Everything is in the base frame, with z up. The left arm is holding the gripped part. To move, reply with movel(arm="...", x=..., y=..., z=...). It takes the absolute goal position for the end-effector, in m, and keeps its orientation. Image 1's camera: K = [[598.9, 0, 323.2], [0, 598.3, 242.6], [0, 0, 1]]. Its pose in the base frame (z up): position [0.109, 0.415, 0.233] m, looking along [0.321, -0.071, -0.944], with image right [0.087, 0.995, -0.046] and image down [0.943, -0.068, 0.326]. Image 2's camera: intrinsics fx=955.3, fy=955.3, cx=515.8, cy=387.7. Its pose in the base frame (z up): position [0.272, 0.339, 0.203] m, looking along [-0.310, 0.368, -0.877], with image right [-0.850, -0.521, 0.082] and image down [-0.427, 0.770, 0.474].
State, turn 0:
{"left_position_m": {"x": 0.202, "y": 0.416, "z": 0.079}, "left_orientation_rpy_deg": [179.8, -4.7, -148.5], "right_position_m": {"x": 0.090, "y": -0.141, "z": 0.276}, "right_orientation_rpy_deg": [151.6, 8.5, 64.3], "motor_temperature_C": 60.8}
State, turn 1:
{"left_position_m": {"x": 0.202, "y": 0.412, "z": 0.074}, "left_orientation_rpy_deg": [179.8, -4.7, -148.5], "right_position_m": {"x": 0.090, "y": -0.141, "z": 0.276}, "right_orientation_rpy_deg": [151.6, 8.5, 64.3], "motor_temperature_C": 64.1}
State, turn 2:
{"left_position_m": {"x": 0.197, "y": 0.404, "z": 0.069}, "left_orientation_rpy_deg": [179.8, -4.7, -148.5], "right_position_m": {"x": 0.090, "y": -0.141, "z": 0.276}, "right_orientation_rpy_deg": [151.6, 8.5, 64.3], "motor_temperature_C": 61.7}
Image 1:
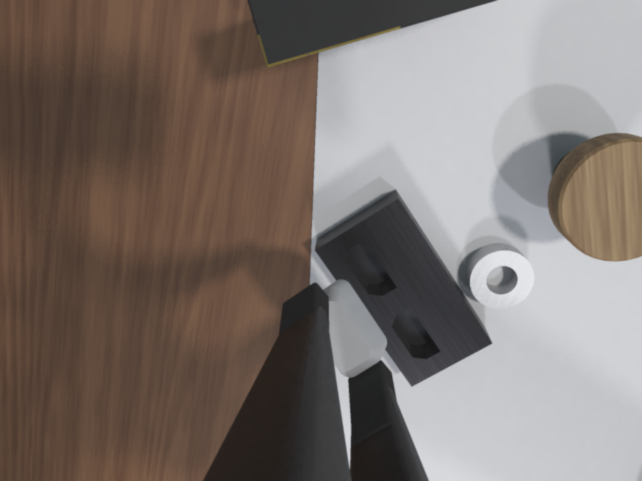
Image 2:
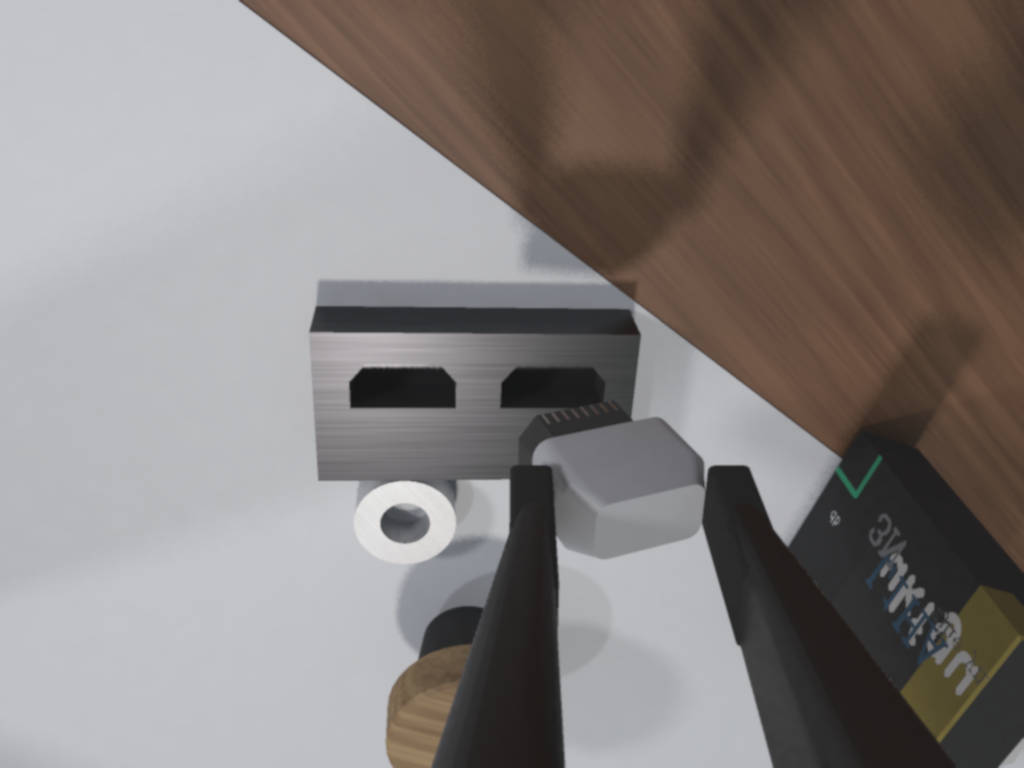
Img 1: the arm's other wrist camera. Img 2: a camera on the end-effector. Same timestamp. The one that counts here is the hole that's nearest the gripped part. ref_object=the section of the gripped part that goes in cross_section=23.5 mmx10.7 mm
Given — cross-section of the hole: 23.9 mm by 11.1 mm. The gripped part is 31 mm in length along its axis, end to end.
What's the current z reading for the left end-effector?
0.069 m
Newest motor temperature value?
61.7 C
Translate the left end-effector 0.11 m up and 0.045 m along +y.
movel(arm="left", x=0.197, y=0.449, z=0.179)
